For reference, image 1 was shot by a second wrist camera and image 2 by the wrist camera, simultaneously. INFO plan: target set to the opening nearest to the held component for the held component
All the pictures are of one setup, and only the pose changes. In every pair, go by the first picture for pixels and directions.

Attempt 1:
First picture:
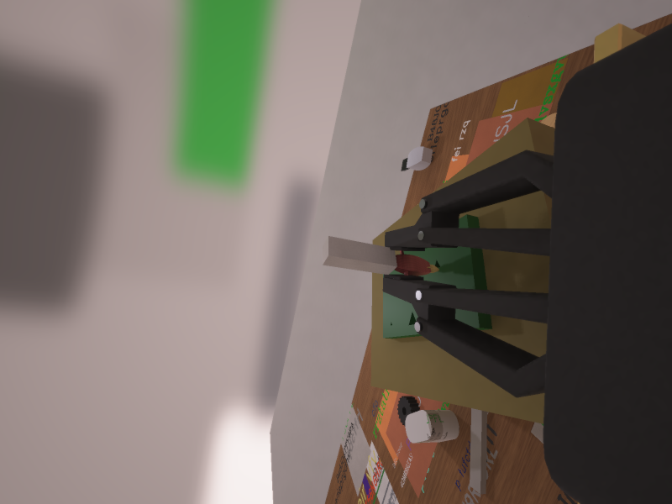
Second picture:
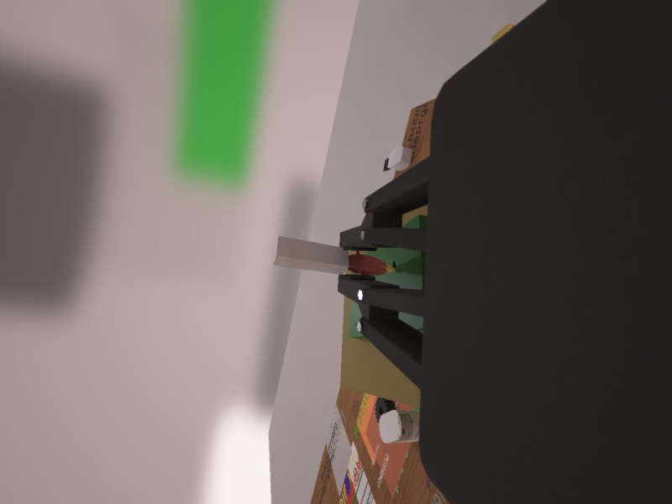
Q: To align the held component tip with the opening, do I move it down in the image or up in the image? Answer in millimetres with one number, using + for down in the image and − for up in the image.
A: -2.6

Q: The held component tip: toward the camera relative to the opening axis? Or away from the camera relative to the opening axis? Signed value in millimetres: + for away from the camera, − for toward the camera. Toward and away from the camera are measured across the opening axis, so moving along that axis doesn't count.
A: -2.3

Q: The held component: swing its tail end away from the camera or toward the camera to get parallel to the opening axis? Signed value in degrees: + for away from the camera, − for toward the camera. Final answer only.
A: 0

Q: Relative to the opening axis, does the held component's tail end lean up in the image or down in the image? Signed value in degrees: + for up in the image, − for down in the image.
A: 0

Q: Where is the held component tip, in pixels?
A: (438, 269)

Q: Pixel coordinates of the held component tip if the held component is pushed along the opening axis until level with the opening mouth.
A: (438, 269)

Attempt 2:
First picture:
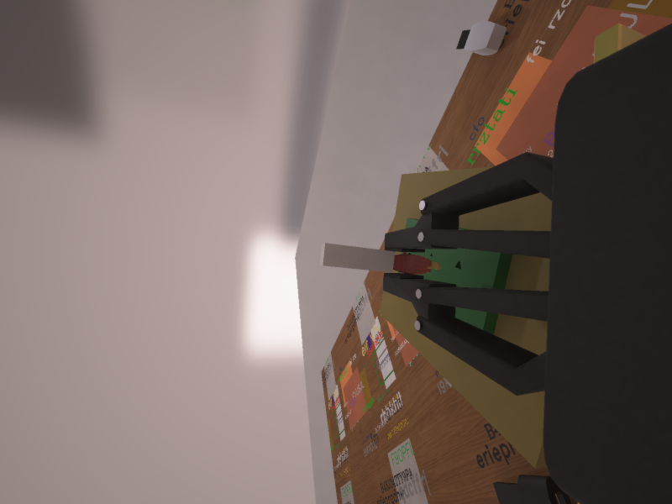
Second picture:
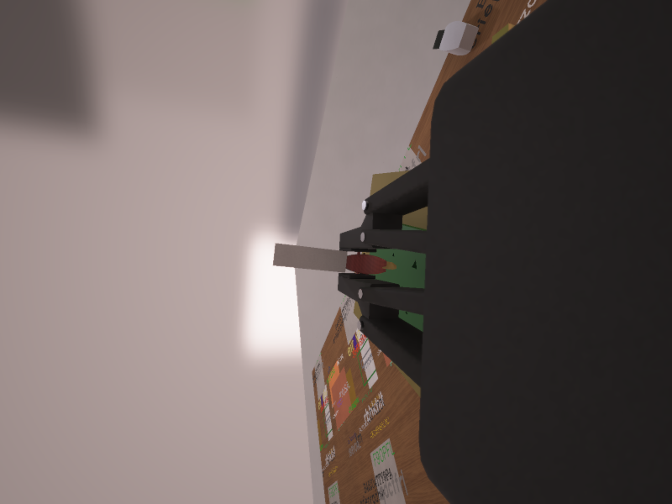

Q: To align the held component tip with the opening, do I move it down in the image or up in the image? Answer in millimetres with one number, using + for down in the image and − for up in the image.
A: -2.0

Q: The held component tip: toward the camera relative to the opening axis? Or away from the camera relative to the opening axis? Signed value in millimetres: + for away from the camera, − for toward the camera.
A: 1.8

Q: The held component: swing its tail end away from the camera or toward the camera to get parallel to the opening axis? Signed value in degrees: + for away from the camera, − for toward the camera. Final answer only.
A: -5

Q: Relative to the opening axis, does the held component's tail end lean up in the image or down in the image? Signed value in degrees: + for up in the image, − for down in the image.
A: 3

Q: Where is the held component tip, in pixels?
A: (440, 267)

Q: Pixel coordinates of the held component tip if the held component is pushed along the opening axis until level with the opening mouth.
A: (456, 268)

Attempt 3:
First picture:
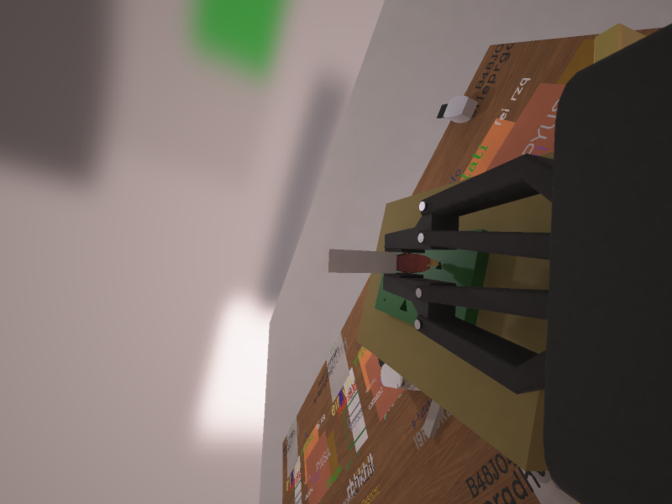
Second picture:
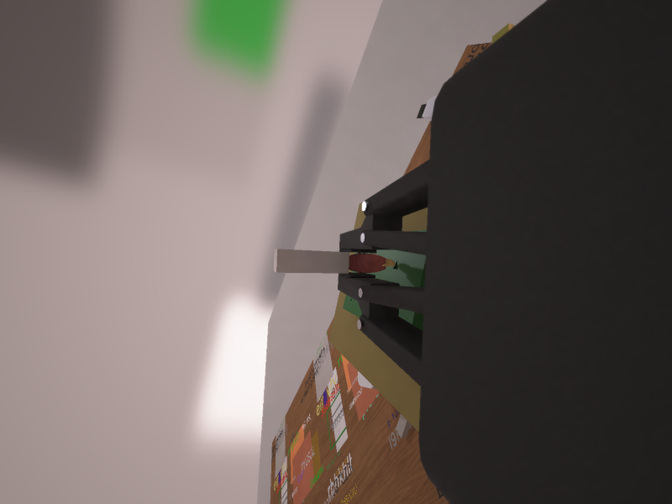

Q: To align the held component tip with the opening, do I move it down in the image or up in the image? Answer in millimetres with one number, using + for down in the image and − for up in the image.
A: 1.3

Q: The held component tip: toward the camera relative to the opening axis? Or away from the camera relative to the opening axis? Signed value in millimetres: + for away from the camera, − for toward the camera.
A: -0.2

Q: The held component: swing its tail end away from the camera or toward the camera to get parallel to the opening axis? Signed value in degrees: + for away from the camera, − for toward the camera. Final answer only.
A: 2

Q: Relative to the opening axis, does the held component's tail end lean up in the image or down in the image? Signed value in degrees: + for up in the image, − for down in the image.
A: -11

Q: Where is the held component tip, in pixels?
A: (438, 263)

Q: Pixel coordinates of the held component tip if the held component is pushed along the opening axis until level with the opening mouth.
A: (439, 264)

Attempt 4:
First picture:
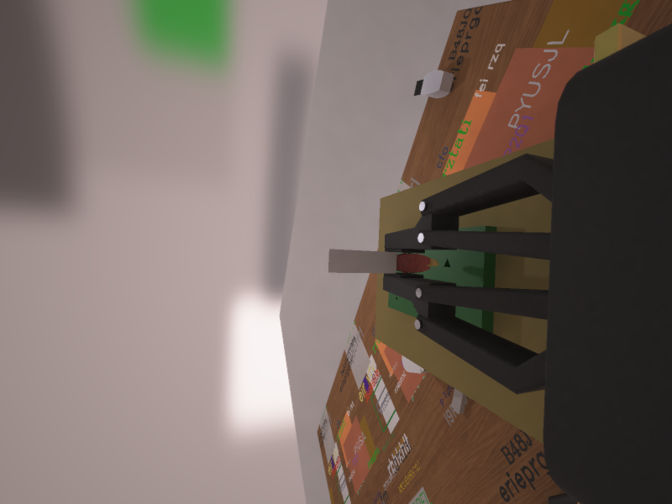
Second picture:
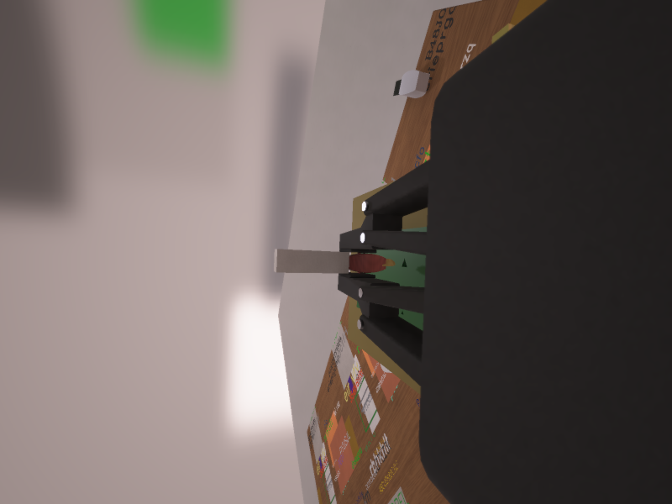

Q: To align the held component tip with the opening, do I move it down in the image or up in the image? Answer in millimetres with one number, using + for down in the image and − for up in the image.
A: 0.0

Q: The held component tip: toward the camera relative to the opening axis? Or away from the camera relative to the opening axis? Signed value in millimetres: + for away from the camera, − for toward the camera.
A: 0.0

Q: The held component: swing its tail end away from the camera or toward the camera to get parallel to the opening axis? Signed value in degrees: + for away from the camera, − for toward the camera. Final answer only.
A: 0

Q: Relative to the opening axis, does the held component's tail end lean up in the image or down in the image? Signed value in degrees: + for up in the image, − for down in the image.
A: 0

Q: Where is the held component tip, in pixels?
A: (438, 263)

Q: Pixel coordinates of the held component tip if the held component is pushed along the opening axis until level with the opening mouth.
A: (447, 264)
